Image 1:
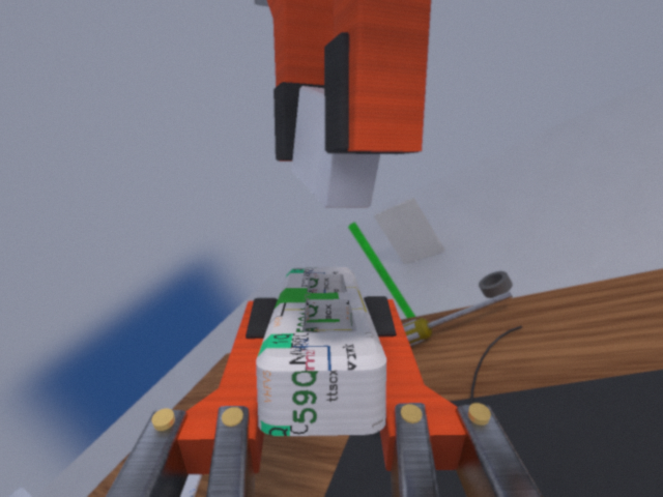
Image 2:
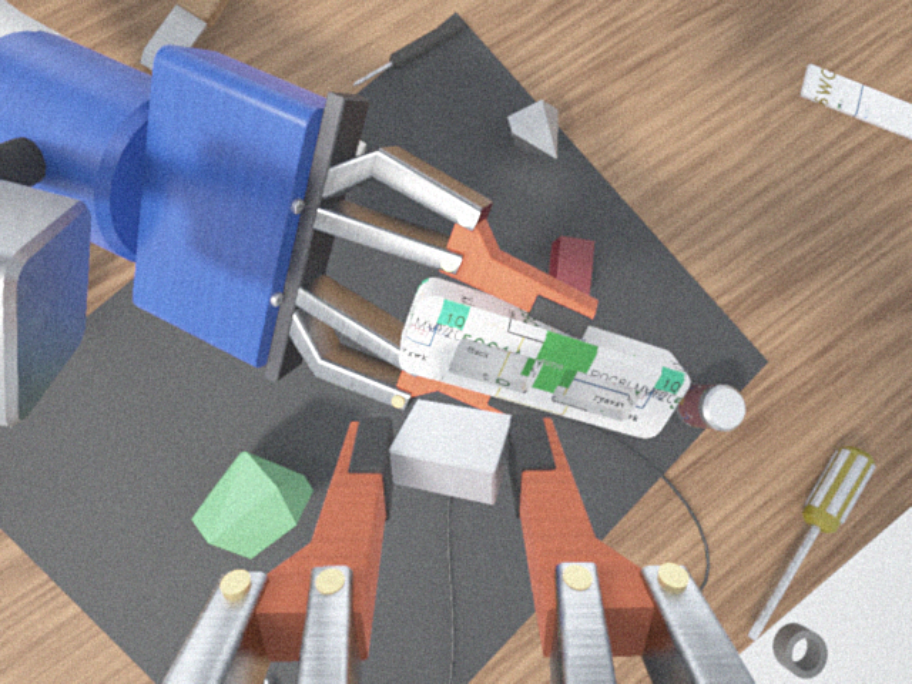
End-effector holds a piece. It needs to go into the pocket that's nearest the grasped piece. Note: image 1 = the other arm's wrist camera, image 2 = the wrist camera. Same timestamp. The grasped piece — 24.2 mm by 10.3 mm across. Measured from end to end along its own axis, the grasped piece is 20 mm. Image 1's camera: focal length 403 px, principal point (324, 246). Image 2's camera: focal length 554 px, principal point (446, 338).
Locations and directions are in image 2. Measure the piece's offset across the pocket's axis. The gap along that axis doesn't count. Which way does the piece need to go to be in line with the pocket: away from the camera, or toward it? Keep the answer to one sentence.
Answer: It needs to go away from the camera.

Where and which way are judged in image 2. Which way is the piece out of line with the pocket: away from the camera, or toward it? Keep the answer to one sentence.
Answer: It is out of line toward the camera.

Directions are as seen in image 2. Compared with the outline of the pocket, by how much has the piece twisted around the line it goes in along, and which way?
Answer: Anticlockwise, 20°.

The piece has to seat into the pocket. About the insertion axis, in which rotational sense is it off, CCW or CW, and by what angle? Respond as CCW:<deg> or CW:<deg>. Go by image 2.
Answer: CCW:20

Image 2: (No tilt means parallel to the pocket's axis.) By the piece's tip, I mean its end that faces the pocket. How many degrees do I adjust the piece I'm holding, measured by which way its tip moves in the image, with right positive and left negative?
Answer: -18°

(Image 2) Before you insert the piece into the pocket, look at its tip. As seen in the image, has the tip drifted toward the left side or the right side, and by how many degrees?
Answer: The right side, 18 degrees

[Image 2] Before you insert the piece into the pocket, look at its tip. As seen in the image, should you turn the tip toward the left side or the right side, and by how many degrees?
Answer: The left side, 18 degrees

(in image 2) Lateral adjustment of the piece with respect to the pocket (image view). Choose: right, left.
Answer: Right
